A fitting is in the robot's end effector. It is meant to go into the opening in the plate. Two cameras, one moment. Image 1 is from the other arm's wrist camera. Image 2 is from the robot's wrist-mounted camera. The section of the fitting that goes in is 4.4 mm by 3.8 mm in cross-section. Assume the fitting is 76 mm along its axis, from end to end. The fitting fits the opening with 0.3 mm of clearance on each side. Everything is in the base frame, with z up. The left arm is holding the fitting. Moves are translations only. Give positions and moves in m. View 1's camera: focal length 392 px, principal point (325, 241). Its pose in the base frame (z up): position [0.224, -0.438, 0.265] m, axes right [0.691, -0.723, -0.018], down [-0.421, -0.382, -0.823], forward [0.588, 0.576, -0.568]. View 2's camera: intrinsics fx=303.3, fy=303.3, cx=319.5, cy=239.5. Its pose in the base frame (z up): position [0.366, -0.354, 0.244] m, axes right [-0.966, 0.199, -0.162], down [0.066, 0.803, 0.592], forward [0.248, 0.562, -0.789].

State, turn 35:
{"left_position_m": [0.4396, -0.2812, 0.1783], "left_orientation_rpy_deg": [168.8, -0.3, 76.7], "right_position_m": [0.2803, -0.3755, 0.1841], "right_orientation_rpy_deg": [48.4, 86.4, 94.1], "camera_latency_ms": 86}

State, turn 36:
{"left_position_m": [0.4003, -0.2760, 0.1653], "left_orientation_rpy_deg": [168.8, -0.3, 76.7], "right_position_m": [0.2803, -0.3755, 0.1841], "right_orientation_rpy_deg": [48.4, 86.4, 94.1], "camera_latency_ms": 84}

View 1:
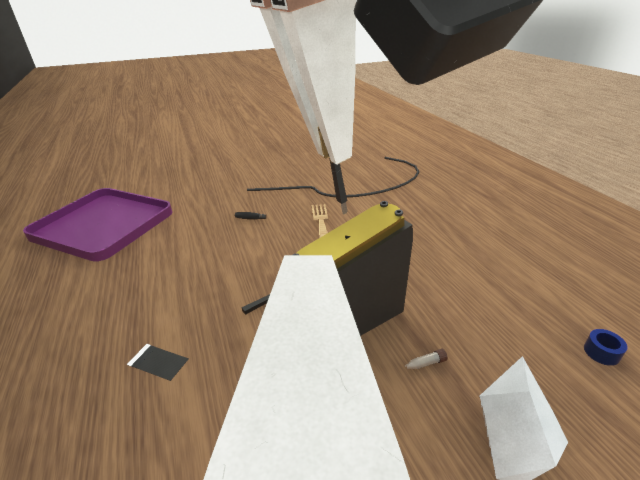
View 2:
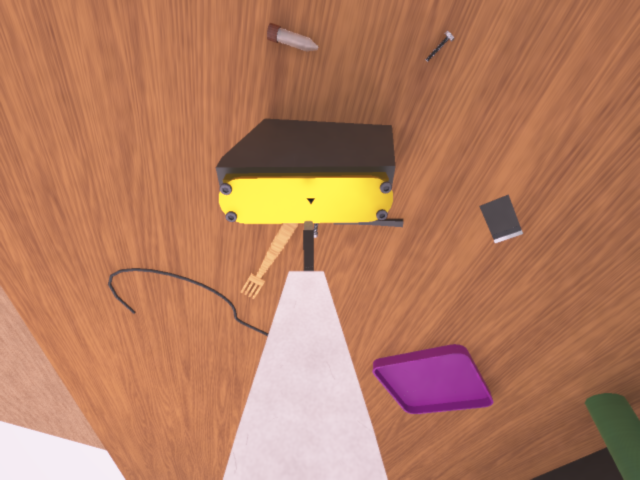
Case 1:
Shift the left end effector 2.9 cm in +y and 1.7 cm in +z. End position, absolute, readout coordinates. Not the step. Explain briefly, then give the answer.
Now at [0.4003, -0.2760, 0.1653]
Move by [0.0000, 0.0290, 0.0170]
x: 0.4003 + 0.0000 = 0.4003
y: -0.2760 + 0.0290 = -0.2470
z: 0.1653 + 0.0170 = 0.1823
So: [0.4003, -0.2470, 0.1823]

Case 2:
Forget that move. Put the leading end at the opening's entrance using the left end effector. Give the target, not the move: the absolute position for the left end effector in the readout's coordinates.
[0.4031, -0.2766, 0.1436]

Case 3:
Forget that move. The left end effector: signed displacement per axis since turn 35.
[-0.0393, 0.0052, -0.0130]
